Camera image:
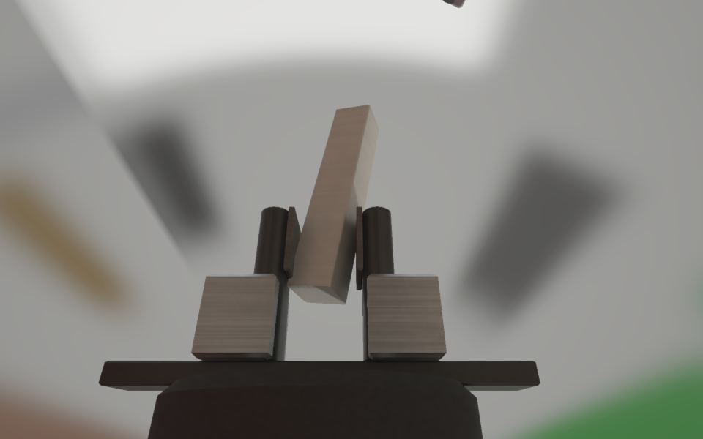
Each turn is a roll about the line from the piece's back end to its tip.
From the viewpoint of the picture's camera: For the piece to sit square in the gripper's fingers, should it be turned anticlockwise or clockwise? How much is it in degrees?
19.4 degrees clockwise
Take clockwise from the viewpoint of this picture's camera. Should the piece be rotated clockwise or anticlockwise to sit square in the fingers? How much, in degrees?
19.4 degrees clockwise
